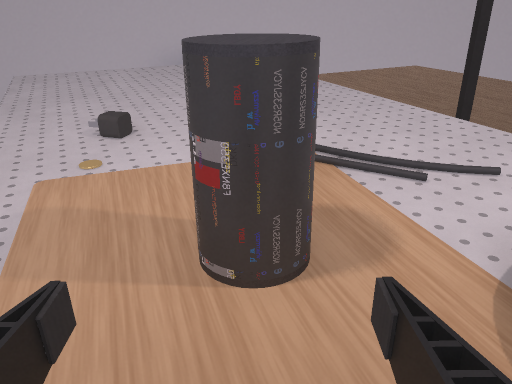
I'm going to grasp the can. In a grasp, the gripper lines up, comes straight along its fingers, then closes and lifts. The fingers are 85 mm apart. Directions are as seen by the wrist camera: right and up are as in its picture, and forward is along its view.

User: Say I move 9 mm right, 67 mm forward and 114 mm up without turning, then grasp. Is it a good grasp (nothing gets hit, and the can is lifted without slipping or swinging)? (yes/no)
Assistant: no
